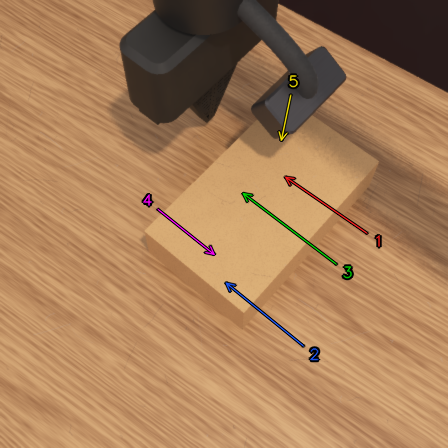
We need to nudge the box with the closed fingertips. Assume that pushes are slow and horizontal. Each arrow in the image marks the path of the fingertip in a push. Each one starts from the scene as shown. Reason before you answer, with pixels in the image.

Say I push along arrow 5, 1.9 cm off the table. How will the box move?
Center of mass: (263, 207)
Path: (290, 94) to (281, 140)
Looking along the push, its line passes 0.3 cm left of the center of mass.
That leaves almost no lever to turn it.
Answer: It slides along with almost no turn.

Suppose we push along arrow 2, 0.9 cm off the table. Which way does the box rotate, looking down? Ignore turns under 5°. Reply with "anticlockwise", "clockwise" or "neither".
Center of mass: (263, 207)
Path: (303, 345) to (226, 283)
Looking along the push, its line passes 5.8 cm left of the center of mass.
Pushing on the left turns it clockwise.
Answer: clockwise
